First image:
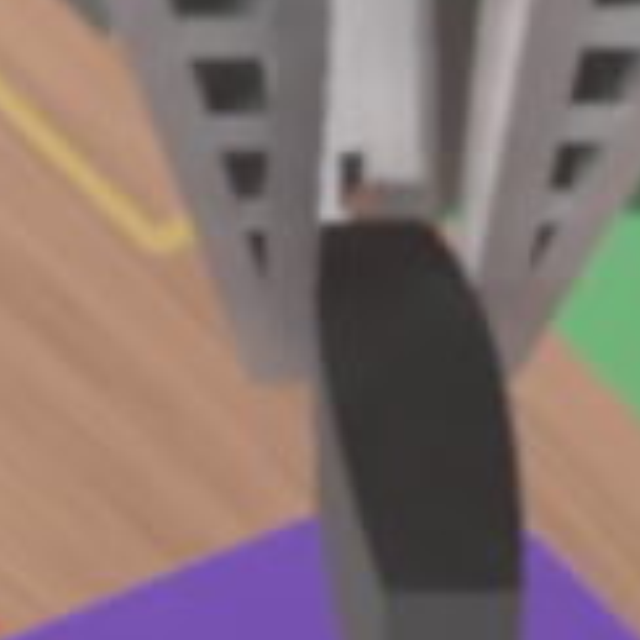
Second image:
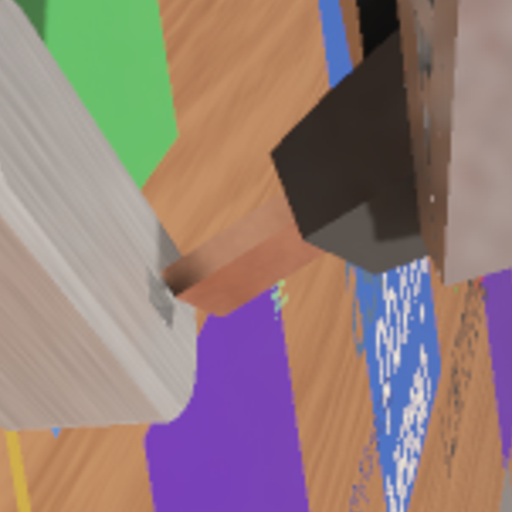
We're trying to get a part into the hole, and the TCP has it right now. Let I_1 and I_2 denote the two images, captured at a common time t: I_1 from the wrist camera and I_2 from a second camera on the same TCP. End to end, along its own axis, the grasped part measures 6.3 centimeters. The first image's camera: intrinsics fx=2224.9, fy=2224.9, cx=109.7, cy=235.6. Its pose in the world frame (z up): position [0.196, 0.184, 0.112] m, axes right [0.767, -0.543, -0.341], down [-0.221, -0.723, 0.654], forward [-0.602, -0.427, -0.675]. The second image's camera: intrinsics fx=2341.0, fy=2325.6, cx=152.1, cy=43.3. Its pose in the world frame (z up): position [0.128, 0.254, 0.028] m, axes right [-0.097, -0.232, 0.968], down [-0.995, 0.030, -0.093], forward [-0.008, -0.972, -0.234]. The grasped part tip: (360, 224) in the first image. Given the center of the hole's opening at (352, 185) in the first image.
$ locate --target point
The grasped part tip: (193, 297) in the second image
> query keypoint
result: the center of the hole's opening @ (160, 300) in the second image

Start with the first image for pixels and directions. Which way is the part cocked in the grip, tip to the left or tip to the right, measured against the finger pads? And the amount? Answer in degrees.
0°

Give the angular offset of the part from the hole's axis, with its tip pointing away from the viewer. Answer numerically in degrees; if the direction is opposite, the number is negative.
27

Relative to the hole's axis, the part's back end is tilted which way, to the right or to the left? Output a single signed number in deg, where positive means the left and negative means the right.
-11

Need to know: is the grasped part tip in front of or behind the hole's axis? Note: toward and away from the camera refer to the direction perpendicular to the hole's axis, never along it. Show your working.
The first image: tip at (360, 224), hole at (352, 185)
The second image: tip at (193, 297), hole at (160, 300)
Let g be the gap along the axis, d the offset away from the first image's camera, and s the offset to the right in the first image
s ≈ 1.7 mm
In the first image it looks 2.5 mm out along the axis: 0.69 g + 0.72 d - 0.01 s = 2.5
In the second image it looks 2.2 mm out along the axis: 0.97 g + 0.18 d + 0.15 s = 2.2
Solving: g = 1.6 mm, d = 1.9 mm
Final answer: behind
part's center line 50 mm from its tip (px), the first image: (425, 544)
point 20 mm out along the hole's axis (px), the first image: (274, 369)
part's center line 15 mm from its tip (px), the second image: (373, 182)
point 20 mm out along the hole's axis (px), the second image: (464, 279)
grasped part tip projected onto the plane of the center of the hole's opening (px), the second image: (169, 298)
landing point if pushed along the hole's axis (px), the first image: (365, 209)
